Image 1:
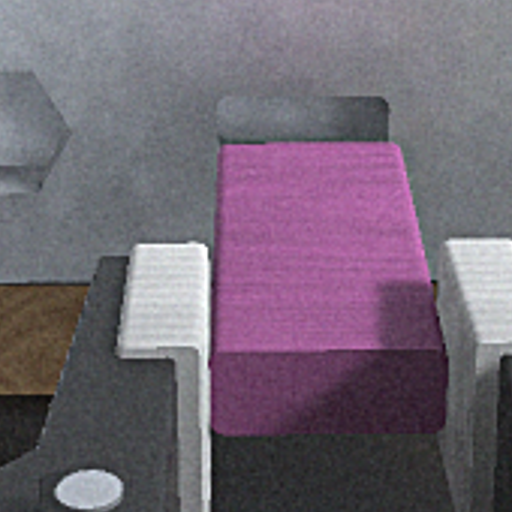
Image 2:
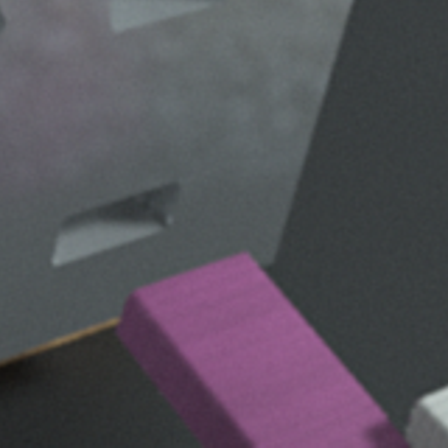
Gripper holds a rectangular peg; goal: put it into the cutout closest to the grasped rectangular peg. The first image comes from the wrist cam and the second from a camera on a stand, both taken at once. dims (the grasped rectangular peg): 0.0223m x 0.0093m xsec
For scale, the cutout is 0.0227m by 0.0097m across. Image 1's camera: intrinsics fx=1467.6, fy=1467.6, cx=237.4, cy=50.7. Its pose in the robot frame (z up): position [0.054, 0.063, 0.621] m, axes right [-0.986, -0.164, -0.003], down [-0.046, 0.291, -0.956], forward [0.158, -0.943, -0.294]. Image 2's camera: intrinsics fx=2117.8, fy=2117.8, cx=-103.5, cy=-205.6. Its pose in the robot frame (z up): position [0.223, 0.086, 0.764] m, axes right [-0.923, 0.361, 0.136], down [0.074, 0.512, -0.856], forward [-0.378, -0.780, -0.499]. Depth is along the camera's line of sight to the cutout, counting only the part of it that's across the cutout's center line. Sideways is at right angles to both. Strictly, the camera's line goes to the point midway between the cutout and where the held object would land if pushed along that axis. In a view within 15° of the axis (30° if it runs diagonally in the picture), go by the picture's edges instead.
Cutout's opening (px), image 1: (302, 131)
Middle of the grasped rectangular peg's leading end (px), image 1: (309, 178)
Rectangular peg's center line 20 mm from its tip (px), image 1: (316, 260)
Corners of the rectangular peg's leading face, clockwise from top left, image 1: (216, 144), (401, 142), (399, 211), (218, 212)
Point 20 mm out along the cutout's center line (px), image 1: (310, 189)
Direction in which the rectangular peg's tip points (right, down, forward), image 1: [0.00, -0.37, 0.93]
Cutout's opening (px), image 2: (117, 222)
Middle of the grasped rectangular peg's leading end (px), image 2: (182, 293)
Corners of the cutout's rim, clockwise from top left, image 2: (62, 217), (183, 179), (170, 227), (51, 267)
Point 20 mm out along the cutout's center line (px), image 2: (199, 310)
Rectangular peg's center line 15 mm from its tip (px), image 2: (244, 369)
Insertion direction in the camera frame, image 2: [-0.51, -0.49, 0.70]
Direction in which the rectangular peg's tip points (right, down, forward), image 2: [-0.49, -0.56, 0.67]
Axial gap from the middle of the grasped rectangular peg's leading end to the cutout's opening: 16.0 mm
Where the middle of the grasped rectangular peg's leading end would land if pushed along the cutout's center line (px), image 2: (117, 223)
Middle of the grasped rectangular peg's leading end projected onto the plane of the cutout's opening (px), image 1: (302, 132)

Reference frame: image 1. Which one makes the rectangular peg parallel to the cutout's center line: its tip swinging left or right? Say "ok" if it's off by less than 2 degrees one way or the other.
ok

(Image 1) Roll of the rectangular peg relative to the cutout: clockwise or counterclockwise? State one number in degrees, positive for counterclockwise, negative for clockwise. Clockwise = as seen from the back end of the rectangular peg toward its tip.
0

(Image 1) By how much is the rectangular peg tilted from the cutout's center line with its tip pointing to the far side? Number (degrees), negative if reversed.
-4

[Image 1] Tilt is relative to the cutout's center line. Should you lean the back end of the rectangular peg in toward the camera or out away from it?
toward
